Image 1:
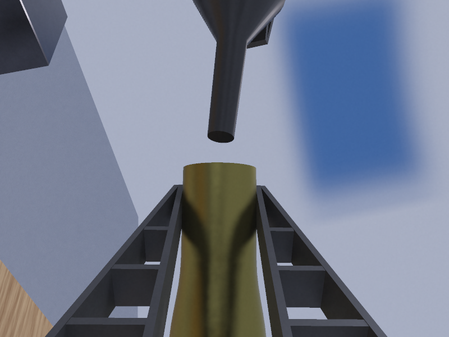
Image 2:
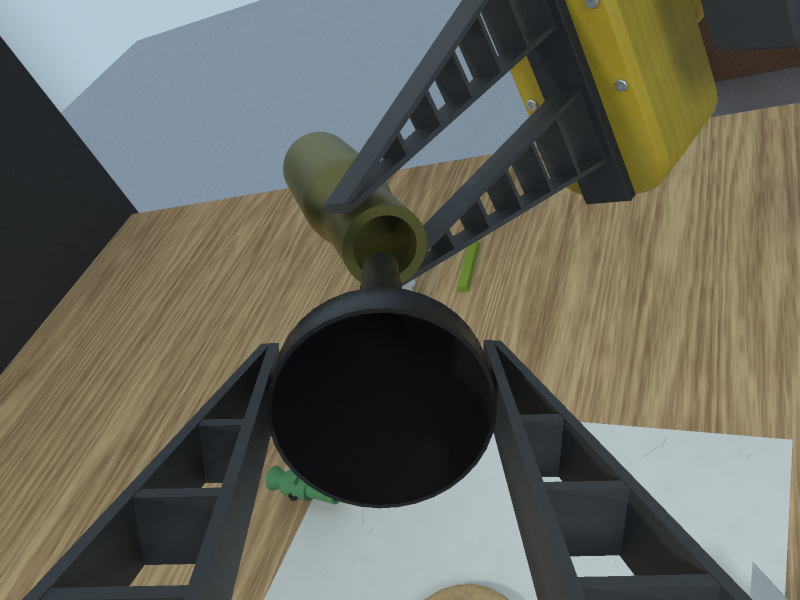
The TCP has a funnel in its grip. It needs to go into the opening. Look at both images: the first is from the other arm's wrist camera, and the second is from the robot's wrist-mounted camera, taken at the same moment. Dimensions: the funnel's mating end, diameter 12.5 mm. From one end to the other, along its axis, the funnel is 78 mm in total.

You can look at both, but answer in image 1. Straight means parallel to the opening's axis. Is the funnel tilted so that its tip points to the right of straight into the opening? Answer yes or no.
no
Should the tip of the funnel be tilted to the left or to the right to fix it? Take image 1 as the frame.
The tip should be tilted to the right.
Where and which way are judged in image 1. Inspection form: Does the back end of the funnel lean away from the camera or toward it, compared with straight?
The back end leans 12° away from the camera.
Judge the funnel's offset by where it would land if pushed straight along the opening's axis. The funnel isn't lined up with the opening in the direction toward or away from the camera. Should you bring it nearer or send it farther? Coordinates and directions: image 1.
Nearer
